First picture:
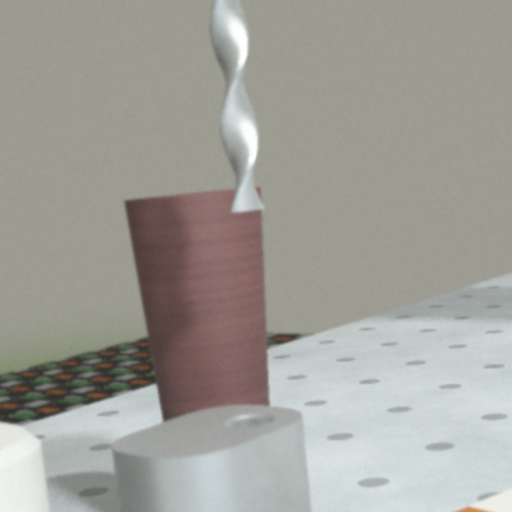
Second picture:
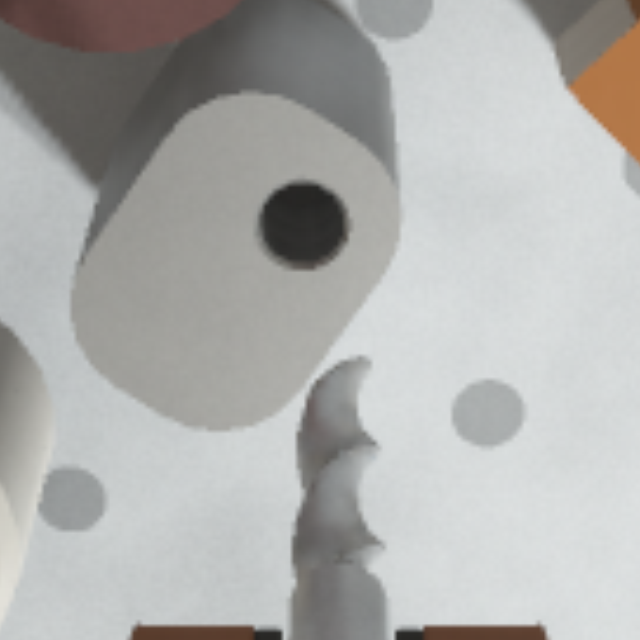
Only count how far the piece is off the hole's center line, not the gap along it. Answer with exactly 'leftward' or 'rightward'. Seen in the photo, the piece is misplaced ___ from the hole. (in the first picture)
rightward
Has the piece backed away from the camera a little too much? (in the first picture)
No
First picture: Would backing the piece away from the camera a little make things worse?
No
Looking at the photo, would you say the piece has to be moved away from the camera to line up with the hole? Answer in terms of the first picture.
Yes
